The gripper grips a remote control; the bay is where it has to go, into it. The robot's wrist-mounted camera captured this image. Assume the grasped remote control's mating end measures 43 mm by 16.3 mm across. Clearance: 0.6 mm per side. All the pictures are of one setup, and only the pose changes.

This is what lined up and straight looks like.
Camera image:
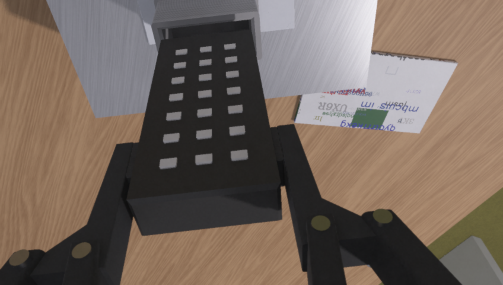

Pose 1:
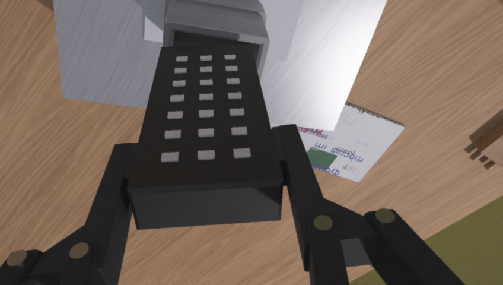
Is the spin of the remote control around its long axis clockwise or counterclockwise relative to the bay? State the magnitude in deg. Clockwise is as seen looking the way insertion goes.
11° counterclockwise

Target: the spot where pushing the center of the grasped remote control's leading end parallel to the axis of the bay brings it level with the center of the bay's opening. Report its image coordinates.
[207, 54]

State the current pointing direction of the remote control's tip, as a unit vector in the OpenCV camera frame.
[-0.09, -0.58, 0.81]

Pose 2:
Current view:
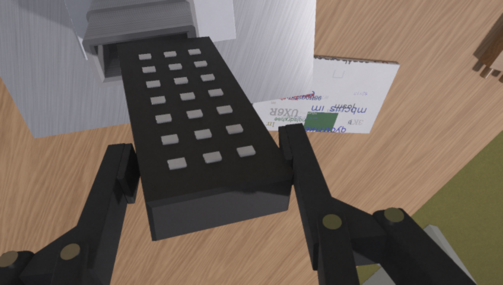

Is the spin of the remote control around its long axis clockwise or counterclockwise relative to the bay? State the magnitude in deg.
7° clockwise

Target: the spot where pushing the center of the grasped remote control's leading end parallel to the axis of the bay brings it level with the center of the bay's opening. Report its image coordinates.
[165, 52]

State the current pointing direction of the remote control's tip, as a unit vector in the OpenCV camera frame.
[-0.32, -0.60, 0.73]
